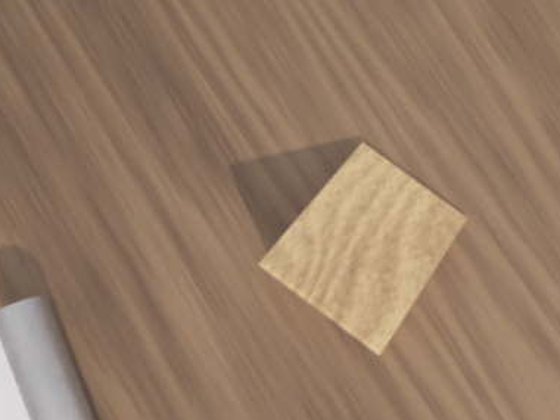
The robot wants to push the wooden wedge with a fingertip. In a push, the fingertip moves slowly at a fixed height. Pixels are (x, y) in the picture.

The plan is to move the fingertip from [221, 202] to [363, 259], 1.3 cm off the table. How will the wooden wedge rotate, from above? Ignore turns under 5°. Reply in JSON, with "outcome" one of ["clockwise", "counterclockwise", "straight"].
{"outcome": "straight"}
